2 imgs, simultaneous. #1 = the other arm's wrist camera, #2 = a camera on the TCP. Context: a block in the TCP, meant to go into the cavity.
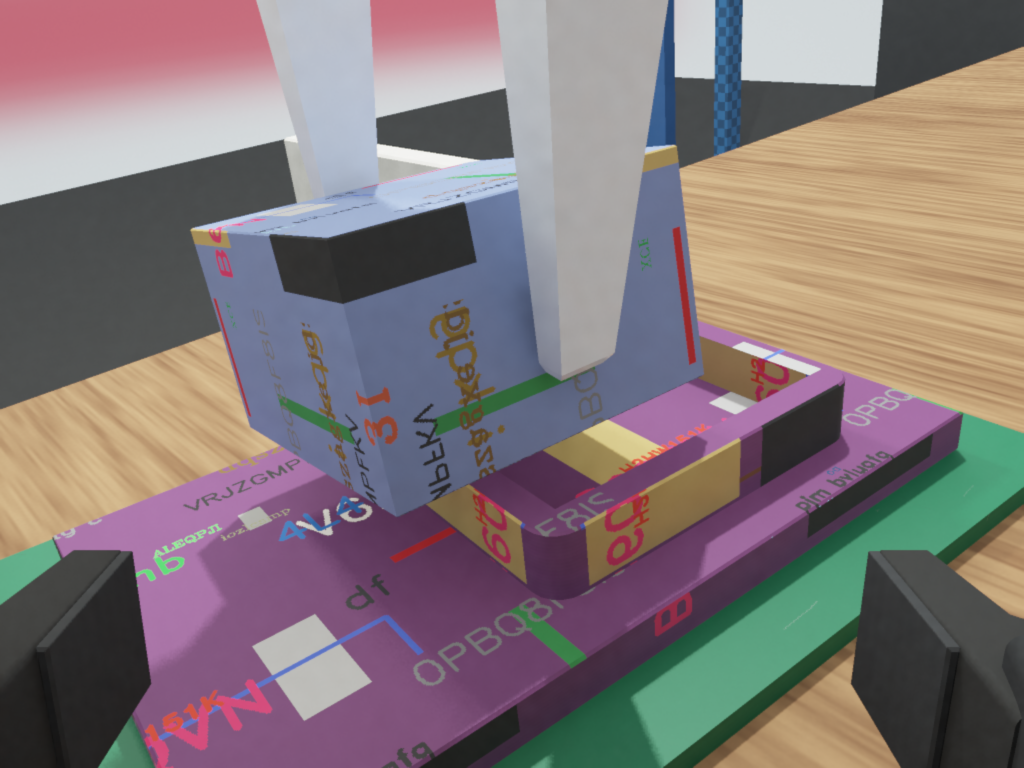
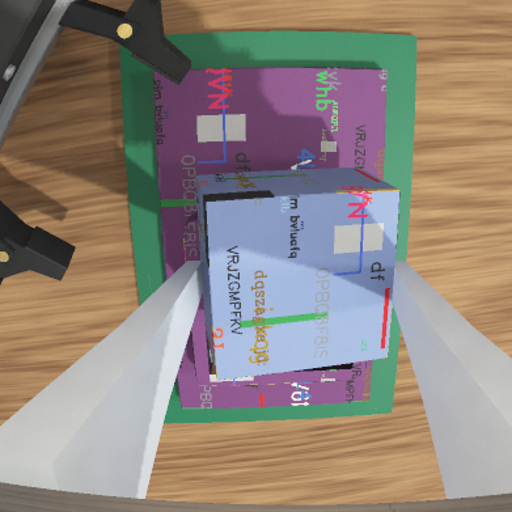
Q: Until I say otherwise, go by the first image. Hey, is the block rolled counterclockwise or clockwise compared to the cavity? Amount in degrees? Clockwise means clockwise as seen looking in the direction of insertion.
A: 0°
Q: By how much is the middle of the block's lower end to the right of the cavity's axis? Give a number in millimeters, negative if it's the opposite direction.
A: -21
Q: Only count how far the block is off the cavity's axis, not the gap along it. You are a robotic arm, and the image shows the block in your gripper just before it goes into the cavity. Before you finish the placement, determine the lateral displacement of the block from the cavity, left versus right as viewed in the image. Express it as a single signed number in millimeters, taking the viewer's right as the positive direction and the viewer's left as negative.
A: -21 mm
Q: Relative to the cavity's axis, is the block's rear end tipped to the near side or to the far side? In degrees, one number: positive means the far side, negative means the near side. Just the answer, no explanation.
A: 8
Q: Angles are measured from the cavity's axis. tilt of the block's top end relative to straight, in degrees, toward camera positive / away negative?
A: -8°
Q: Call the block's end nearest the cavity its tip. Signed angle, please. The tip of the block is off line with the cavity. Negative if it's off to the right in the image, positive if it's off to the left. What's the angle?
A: -5°
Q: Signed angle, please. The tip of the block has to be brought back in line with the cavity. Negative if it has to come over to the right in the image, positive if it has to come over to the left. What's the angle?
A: 5°
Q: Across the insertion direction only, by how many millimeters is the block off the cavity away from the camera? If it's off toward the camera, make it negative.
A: -15 mm
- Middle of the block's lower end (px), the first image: (464, 403)
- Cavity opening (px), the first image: (577, 379)
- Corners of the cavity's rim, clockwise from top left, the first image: (365, 383), (592, 297), (809, 375), (555, 509)
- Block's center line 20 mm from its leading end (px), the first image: (440, 293)
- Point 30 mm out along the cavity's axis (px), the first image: (567, 228)
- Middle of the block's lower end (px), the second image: (279, 248)
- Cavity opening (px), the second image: (280, 306)
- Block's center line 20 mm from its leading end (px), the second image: (292, 267)
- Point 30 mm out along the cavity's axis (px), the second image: (285, 343)
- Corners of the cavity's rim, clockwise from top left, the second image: (198, 235), (359, 231), (352, 368), (209, 374)
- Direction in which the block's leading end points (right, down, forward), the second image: [-0.25, -0.37, 0.90]
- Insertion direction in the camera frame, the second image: [-0.08, -0.37, 0.93]
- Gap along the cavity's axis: 5 mm
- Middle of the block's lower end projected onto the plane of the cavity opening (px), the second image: (278, 244)
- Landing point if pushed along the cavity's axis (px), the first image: (467, 429)
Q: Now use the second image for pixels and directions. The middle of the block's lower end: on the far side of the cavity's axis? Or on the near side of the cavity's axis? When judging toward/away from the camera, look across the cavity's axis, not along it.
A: Near side
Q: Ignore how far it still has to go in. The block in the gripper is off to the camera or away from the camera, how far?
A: To the camera, 26 mm.
